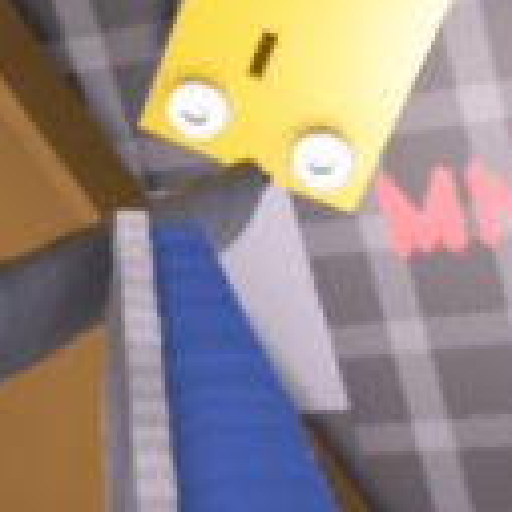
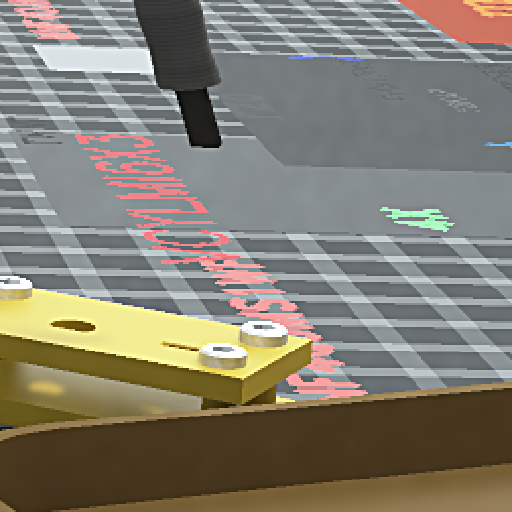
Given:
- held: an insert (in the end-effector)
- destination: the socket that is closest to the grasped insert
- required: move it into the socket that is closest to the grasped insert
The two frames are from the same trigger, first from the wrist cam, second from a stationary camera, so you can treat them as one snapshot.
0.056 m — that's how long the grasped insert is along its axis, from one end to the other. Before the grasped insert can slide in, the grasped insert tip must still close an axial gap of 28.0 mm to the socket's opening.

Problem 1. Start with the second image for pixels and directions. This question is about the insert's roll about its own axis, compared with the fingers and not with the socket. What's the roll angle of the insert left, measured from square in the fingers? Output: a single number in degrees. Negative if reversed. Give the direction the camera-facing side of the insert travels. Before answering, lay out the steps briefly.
Across its tip, its midline runs from (192, 145) to (220, 145)
Square in the fingers, that would run from (189, 150) to (223, 141)
So it's rolled about 35° left
=> 35
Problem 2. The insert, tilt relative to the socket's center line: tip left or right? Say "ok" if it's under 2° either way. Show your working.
Tip at (206, 145)
20 mm back along its center line: (168, 10)
If it were straight, that would be at (217, 0)
The difference has a component of 47.6 px left
At about 7.35 px/mm, that's 47.6 / 7.35 = 6.5 mm
Its rear end leans asin(6.5 / 20) = 19° that way, so its tip points right
=> right
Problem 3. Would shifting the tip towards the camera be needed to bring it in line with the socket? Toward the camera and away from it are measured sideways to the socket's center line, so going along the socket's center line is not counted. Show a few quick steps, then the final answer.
The second image: tip at (206, 145), socket at (180, 346)
The first image: tip at (255, 194), socket at (262, 55)
Let g be the gap along the axis, d the offset away from the second image's camera, and s the offset to the right in the second image
s ≈ 1.6 mm
In the second image it looks 27.9 mm out along the axis: 0.96 g + 0.26 d = 27.9
In the first image it looks 3.5 mm across the axis (right is positive): 0.93 d + 0.36 s = 3.5
Solving: g = 28.2 mm, d = 3.1 mm
=> yes
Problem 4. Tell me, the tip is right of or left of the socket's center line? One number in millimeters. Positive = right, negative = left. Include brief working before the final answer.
Tip at (206, 145), socket at (180, 346)
Gap along the axis ≈ 28.0 mm
Pushed straight in, it lands at (192, 341)
Its miss has a component of 11.1 px right
Scale that way ≈ 7.07 px/mm
Offset = 11.1 / 7.07 = 1.6 mm
=> 1.6
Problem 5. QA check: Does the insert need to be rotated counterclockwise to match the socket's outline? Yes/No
Yes
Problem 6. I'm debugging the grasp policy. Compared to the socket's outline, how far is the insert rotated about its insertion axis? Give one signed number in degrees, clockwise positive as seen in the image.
13°
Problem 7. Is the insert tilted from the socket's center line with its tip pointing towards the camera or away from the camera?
away
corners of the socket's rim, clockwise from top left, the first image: (263, 30), (277, 35), (260, 79), (246, 74)
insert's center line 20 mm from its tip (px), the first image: (174, 236)
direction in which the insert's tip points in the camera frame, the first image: [0.45, -0.02, 0.89]
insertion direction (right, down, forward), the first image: [0.29, -0.35, 0.89]
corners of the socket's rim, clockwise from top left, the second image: (160, 344), (165, 341), (201, 348), (196, 350)
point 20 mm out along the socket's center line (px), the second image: (190, 206)
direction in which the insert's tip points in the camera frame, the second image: [0.27, 0.85, 0.46]
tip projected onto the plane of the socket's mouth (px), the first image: (292, 69)
